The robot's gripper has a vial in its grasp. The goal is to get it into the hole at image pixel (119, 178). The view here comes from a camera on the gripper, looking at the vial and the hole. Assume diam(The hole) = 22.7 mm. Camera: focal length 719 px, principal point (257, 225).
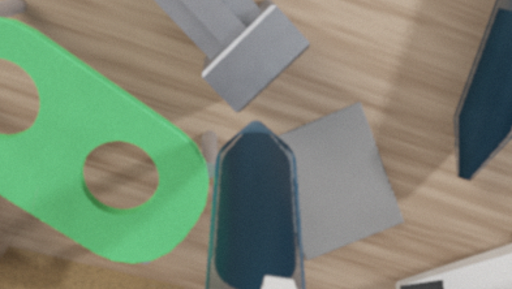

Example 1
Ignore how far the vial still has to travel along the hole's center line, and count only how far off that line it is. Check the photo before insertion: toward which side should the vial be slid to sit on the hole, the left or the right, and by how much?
The left, 36 mm
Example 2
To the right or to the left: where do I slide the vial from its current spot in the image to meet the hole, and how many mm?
To the left, 36 mm
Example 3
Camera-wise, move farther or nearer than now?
Farther
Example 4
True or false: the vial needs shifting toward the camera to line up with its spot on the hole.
False
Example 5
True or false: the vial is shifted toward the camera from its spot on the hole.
True
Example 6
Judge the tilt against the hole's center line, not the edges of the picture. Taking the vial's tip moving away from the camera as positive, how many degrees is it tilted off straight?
-18°
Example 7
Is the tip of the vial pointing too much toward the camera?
Yes
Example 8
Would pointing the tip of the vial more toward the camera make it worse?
Yes
